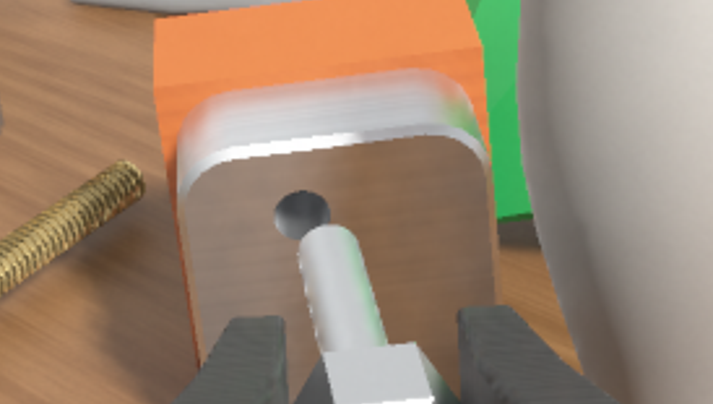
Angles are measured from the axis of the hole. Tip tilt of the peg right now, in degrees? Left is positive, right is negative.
+4°
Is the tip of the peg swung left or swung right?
It's swung left.
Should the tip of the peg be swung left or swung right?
It should be swung right.
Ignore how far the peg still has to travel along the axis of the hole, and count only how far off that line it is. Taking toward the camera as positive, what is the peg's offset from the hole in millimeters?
10.4 mm
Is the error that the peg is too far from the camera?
No
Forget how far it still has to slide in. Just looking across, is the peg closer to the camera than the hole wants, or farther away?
closer
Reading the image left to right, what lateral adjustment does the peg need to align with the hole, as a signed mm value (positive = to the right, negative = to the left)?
-2.5 mm
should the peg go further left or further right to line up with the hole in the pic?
further left
